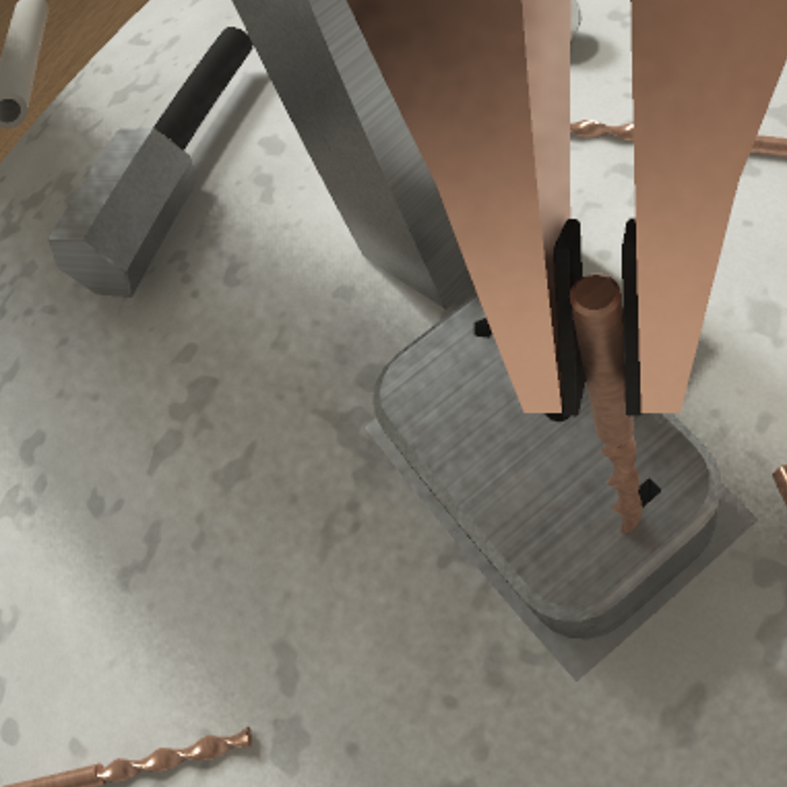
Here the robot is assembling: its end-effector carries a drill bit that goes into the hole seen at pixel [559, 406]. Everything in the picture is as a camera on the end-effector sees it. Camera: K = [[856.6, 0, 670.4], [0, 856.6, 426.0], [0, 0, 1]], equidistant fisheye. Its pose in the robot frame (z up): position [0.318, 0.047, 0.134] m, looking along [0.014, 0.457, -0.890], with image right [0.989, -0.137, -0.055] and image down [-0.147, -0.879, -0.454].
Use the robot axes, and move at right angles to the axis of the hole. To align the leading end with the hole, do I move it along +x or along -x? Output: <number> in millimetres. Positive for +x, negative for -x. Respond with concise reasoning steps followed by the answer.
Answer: Move right ≈ -6.2 mm, along [0.99, 0.11, -0.04]
Move farther from the camera ≈ 20.6 mm, along [-0.11, 0.99, 0.07]
x: -6.2 × 0.99 + 20.6 × -0.11 = -8.4 mm
So: -8.4

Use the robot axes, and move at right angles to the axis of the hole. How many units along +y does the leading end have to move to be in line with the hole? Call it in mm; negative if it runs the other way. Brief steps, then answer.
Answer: Move right ≈ -6.2 mm, along [0.99, 0.11, -0.04]
Move farther from the camera ≈ 20.6 mm, along [-0.11, 0.99, 0.07]
y: -6.2 × 0.11 + 20.6 × 0.99 = 19.7 mm
So: +19.7

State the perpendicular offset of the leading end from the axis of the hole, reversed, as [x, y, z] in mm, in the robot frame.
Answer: [-8.4, 19.7, 1.7]

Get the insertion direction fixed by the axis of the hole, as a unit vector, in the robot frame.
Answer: [-0.05, 0.07, -1.00]

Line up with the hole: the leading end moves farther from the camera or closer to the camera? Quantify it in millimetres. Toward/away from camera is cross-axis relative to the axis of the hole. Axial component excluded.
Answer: farther, 20.6 mm

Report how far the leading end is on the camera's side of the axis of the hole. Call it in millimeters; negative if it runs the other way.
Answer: +20.6

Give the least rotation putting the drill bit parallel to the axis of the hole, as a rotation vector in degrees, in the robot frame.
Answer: [0, 0, 0]

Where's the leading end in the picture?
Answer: (629, 522)

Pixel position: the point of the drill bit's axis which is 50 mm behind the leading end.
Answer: (604, 357)

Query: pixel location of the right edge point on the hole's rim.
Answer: (574, 403)

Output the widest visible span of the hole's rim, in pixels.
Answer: 30 px

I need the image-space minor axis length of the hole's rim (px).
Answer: 27 px

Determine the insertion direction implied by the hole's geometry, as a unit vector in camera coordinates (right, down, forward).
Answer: [0.00, 0.40, 0.92]

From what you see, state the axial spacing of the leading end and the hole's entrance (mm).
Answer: 0.1 mm
